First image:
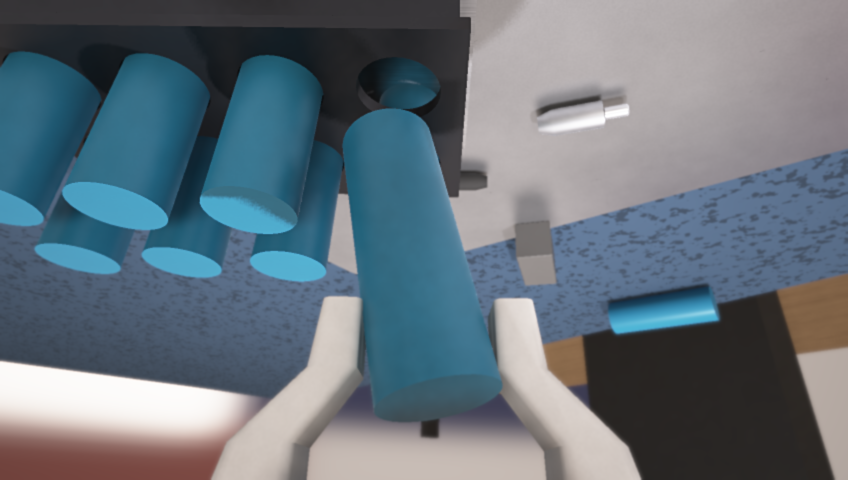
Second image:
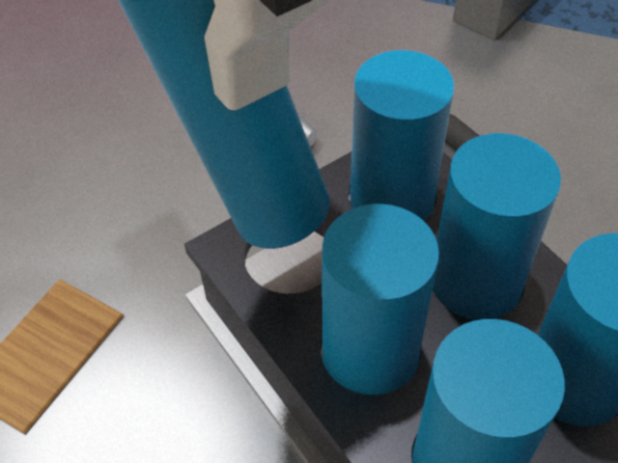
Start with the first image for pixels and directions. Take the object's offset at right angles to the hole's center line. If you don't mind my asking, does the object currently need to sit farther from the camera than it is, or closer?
farther

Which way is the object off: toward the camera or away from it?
Toward the camera, 2 mm.

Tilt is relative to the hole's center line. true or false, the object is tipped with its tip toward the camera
false

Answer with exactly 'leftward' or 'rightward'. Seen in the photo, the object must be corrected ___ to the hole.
rightward

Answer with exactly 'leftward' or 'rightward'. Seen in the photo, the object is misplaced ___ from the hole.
leftward

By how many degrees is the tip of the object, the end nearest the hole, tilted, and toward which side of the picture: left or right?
12° to the left

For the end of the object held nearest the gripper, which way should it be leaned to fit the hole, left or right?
left

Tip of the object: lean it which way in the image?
Right
